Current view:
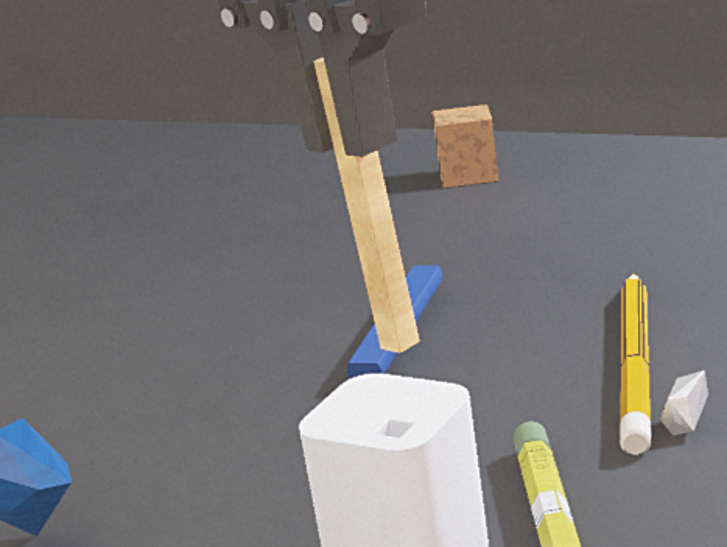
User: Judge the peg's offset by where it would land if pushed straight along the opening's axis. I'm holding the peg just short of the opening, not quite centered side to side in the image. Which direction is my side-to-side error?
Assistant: Rightward.
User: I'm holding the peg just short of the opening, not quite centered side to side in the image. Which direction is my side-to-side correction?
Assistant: Leftward.
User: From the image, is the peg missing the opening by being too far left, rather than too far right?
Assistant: No
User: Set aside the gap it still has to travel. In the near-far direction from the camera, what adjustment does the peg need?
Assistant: Move it nearer the camera.
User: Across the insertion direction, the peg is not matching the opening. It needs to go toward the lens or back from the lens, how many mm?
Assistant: Toward the lens, 7 mm.
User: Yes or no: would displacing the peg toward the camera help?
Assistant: Yes
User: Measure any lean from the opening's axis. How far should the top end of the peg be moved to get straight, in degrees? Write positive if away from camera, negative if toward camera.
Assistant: -3°
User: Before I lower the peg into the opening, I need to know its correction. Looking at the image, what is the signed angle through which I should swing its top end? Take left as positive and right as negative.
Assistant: -4°
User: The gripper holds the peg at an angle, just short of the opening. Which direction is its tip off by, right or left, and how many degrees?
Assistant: Right, 4 degrees
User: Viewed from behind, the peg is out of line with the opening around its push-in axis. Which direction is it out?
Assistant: Clockwise
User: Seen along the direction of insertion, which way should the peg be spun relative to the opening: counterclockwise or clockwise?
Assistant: It should be spun counterclockwise.
